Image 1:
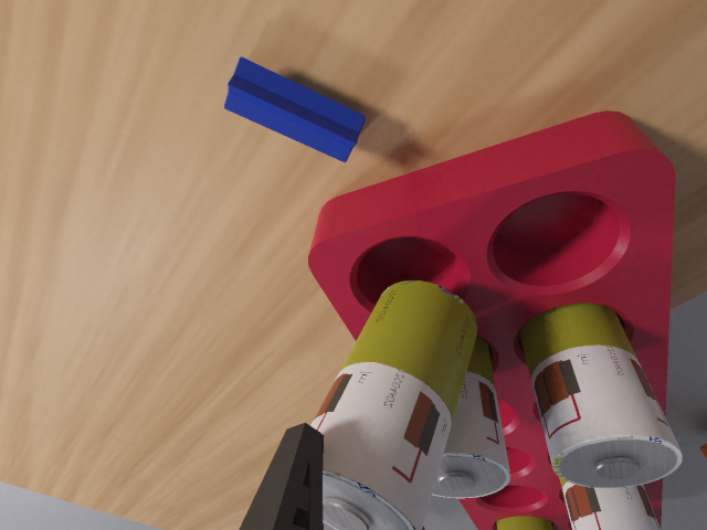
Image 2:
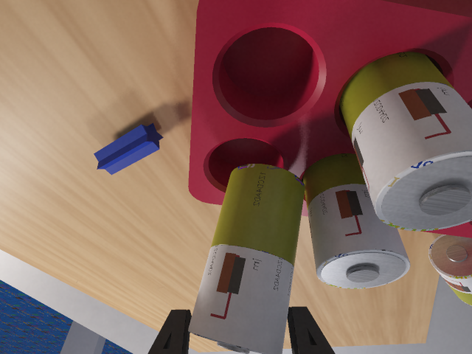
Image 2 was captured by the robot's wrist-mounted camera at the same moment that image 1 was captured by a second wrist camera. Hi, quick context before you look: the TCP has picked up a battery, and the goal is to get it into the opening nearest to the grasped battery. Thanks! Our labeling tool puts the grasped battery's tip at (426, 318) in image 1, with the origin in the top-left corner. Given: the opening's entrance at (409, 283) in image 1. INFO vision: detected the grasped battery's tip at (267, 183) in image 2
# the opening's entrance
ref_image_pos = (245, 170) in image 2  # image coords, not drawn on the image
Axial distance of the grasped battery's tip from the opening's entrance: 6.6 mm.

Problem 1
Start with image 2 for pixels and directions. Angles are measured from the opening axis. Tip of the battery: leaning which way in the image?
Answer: Right

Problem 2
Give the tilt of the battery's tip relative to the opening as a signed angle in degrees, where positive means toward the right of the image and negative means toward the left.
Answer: +11.2°

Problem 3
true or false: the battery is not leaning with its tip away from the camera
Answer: true

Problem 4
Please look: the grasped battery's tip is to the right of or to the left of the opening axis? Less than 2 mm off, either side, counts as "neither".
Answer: Right

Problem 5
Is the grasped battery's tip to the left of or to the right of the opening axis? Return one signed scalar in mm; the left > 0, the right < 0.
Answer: -7.6

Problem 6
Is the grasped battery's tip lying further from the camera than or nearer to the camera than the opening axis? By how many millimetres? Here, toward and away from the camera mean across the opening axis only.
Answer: Nearer, 0.5 mm

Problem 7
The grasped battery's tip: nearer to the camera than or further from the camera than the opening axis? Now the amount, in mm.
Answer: Nearer, 0.5 mm
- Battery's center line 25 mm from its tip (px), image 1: (394, 397)
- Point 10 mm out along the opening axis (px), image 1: (409, 311)
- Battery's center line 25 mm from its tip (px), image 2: (252, 253)
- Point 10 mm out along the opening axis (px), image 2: (244, 191)
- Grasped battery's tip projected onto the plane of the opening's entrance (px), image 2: (266, 169)
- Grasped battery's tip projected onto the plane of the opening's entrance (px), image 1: (425, 300)
